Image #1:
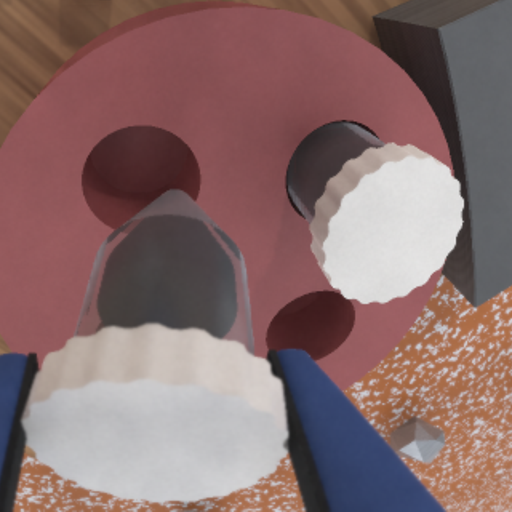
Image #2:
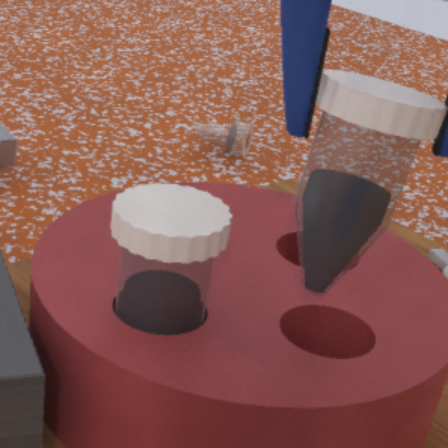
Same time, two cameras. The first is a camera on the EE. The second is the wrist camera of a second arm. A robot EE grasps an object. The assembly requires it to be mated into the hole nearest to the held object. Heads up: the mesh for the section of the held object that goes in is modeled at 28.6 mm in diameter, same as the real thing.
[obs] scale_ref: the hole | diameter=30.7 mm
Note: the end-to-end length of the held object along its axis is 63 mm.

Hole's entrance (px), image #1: [141, 182]
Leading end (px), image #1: [175, 202]
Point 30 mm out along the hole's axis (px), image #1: [145, 240]
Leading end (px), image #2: [313, 290]
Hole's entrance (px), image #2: [327, 330]
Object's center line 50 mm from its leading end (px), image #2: [368, 133]
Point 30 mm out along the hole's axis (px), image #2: [348, 247]
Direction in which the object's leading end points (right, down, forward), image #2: [-0.23, 0.86, 0.45]
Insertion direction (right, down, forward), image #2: [-0.09, 0.82, 0.57]
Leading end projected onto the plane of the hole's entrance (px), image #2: [304, 329]
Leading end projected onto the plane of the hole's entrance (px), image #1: [170, 178]

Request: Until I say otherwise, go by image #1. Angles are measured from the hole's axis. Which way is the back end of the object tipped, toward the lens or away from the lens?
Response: Away from the lens

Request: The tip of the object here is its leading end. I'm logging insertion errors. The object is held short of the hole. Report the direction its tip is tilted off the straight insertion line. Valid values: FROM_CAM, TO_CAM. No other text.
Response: TO_CAM

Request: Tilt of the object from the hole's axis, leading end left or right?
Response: Right

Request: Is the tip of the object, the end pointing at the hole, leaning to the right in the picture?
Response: Yes

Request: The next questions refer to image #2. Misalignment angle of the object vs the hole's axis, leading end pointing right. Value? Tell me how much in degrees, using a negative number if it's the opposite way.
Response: -6

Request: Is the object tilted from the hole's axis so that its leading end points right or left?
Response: Left

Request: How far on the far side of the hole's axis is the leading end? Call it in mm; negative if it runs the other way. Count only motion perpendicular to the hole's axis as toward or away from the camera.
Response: -2.1
